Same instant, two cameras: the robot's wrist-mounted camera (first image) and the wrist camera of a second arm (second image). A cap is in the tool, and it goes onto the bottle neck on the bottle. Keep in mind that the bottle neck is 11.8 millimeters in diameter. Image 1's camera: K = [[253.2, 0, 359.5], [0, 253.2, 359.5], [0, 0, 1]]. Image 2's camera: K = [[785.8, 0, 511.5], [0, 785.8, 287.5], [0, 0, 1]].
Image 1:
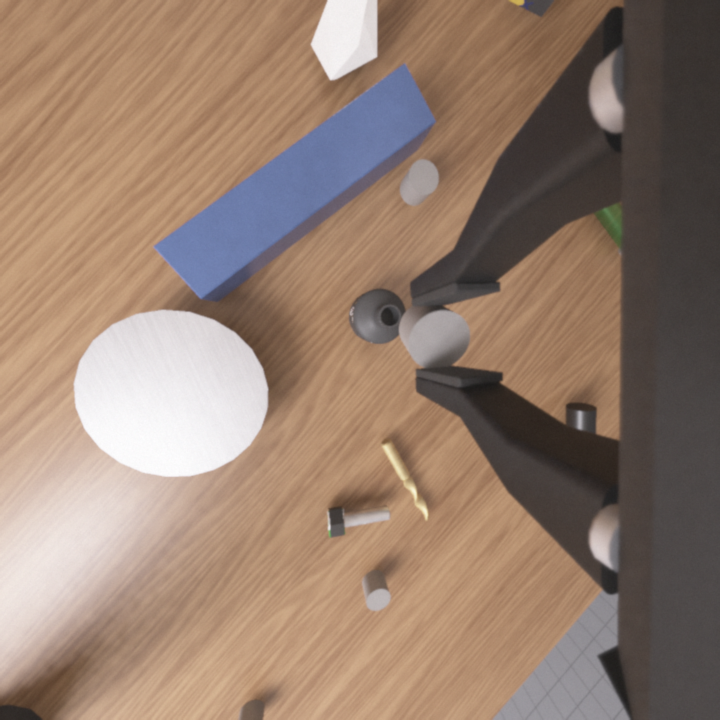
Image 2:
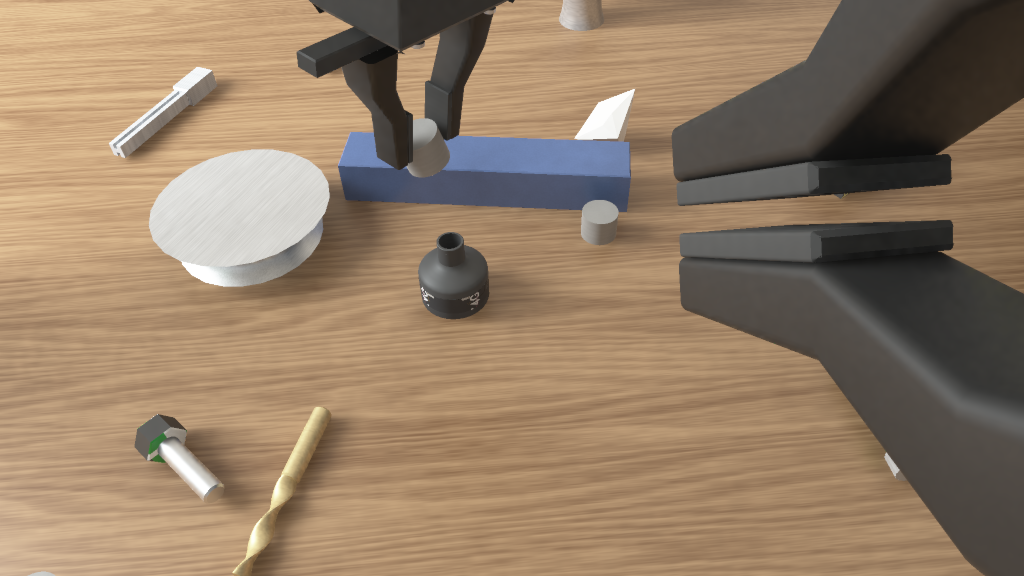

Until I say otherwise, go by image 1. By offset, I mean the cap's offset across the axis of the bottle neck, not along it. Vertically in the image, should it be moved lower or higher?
Higher
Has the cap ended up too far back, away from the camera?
No
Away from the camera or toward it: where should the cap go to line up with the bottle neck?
Away from it
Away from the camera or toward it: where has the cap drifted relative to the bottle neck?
Toward it
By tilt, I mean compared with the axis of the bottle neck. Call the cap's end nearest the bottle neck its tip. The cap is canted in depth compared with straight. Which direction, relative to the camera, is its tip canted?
Away from the camera
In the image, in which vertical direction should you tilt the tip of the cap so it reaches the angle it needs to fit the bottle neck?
Down
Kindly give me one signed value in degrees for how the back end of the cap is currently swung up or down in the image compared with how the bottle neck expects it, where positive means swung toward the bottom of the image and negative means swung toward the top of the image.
+14°
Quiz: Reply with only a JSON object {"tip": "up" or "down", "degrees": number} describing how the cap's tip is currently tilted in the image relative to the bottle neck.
{"tip": "up", "degrees": 14}
